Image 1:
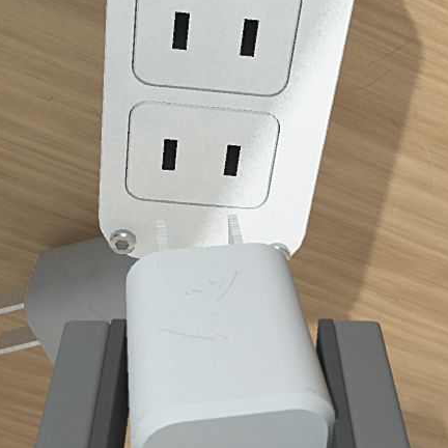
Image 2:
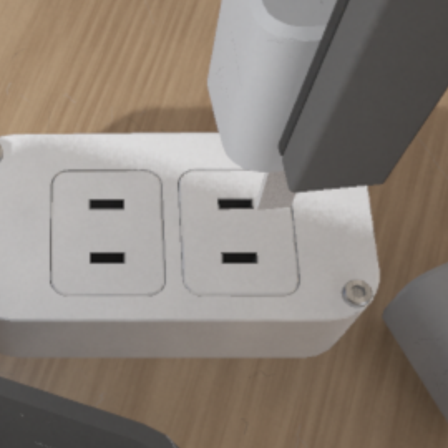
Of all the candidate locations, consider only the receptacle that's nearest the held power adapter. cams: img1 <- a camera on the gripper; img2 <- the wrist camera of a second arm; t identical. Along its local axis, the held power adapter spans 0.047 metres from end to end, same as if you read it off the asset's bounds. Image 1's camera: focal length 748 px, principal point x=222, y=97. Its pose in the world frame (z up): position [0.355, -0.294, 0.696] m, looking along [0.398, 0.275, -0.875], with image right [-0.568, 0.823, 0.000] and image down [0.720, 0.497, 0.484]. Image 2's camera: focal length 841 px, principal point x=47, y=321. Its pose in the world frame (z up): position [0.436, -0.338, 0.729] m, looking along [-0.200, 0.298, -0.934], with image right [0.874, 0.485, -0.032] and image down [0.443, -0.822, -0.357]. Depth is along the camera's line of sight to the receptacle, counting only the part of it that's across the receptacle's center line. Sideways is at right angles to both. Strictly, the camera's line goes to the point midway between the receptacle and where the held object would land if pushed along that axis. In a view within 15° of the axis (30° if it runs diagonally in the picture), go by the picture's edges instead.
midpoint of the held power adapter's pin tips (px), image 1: x=196, y=229
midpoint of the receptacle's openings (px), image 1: x=200, y=157
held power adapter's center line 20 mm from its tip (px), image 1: x=209, y=312
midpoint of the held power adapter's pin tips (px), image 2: x=265, y=179
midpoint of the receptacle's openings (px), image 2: x=237, y=230
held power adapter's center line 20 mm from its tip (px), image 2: x=288, y=103
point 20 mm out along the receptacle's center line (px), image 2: x=256, y=181
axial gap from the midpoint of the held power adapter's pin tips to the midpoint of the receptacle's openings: 21.1 mm
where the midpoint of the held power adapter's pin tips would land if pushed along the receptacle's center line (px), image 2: x=244, y=230
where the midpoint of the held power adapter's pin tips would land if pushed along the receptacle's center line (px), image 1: x=199, y=163
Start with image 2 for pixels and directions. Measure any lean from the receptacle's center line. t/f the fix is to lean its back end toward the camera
true
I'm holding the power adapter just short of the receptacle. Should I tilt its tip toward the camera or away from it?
Away from the camera.
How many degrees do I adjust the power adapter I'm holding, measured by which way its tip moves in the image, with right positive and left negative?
-3°
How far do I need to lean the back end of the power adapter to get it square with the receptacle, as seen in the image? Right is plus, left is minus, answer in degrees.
3°
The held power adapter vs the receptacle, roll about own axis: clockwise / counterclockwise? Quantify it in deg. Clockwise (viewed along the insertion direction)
counterclockwise, 6°
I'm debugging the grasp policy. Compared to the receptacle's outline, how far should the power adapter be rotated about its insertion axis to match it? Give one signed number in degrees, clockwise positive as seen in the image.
6°
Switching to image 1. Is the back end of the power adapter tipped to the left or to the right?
right
